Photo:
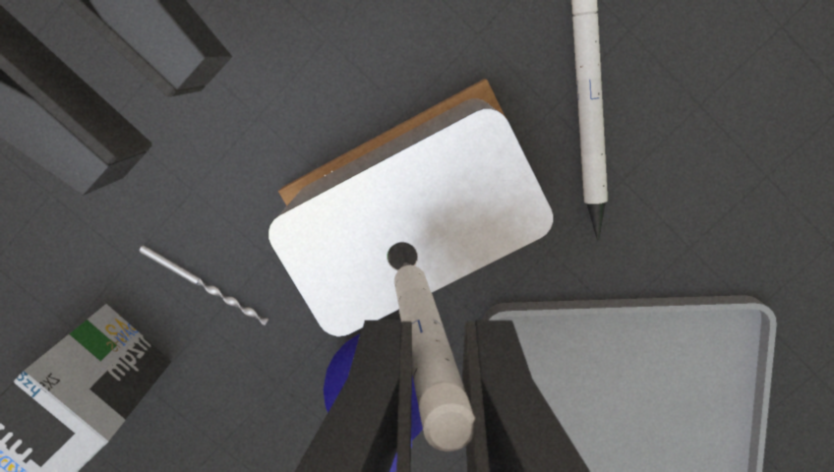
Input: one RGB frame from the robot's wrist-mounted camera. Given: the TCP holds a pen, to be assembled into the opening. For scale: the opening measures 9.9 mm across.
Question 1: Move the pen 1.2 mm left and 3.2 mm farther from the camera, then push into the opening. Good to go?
No. Swing the pen's back end 6° left, pivoting on its leading end. Then make that move, and guide it straight in.
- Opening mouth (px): (402, 256)
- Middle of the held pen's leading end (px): (405, 263)
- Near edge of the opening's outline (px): (403, 242)
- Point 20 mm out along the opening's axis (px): (400, 275)
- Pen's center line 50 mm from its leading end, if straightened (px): (401, 324)
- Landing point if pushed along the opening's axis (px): (406, 247)
